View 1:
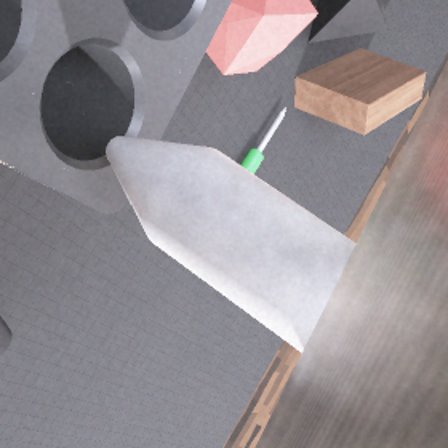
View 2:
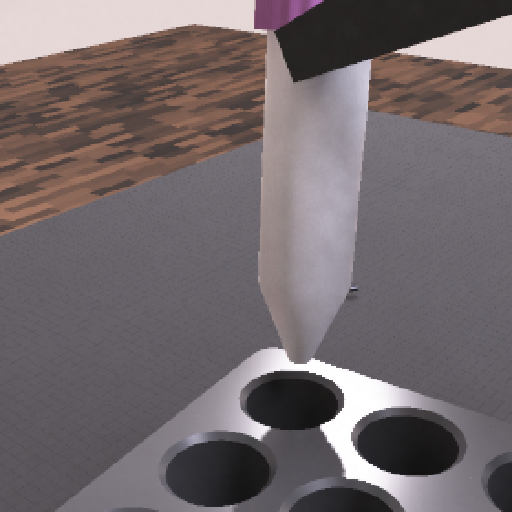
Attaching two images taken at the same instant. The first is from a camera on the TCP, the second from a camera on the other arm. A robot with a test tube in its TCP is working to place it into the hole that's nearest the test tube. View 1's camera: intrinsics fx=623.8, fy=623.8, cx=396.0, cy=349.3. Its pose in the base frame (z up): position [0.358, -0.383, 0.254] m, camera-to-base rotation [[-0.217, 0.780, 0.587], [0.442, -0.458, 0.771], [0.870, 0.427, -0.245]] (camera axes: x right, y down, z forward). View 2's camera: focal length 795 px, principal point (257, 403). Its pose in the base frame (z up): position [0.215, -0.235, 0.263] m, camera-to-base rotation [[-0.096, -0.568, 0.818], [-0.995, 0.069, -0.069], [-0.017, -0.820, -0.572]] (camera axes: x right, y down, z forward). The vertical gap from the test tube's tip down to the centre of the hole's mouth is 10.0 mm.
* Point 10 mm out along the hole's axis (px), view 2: (292, 371)
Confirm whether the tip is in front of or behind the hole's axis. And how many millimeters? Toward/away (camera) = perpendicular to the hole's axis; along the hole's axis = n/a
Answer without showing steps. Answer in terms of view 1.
0 mm
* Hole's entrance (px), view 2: (291, 398)
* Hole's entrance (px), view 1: (97, 107)
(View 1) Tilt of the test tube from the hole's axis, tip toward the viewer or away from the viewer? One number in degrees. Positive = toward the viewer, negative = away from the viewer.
1
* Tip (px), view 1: (117, 148)
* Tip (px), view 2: (299, 359)
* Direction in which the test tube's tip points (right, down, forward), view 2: [-0.04, 0.90, 0.44]
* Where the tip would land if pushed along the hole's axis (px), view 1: (88, 135)
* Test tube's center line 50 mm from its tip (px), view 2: (309, 201)
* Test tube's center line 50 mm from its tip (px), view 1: (262, 251)
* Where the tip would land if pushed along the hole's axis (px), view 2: (299, 385)
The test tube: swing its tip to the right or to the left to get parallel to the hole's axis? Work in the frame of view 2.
Right
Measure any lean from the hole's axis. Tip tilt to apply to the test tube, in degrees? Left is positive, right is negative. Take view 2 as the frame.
-3°
